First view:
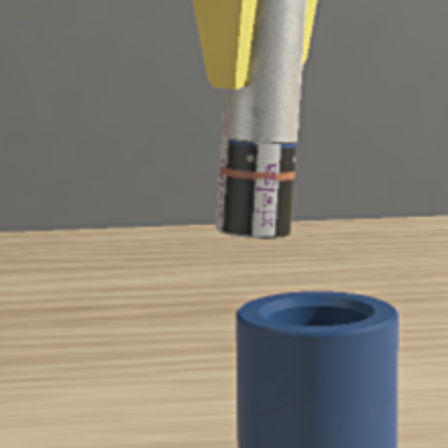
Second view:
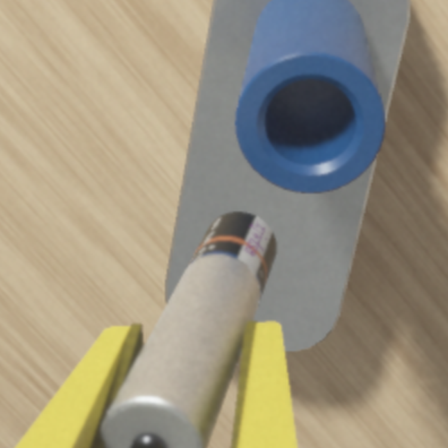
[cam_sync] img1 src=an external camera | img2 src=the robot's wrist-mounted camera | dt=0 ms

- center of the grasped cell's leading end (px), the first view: [253, 234]
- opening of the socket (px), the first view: [317, 310]
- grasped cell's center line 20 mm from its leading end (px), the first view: [262, 92]
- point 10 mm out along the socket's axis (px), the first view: [316, 238]
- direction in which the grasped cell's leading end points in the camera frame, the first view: [-0.07, 0.99, 0.11]
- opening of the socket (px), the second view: [310, 125]
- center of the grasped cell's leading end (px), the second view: [241, 244]
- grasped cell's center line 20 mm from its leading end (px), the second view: [208, 317]
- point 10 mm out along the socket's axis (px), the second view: [310, 150]
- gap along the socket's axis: 6.8 mm
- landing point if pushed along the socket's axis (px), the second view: [244, 223]
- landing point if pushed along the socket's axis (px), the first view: [253, 280]
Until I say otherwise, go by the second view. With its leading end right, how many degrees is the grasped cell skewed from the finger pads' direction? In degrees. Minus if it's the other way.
8
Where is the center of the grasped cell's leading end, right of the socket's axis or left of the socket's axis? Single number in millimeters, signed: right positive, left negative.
-8.5
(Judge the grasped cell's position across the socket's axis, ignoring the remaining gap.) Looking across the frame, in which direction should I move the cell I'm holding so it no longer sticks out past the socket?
To the right.
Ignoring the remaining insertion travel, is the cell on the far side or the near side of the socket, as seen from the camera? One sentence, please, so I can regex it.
It is on the far side.
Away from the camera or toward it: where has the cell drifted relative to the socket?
Away from it
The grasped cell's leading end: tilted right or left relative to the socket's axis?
right
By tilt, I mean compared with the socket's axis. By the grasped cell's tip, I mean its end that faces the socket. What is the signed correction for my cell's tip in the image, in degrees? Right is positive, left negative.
-8°
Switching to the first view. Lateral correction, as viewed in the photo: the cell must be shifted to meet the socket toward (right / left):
Right
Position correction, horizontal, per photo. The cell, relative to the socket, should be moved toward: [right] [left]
Right
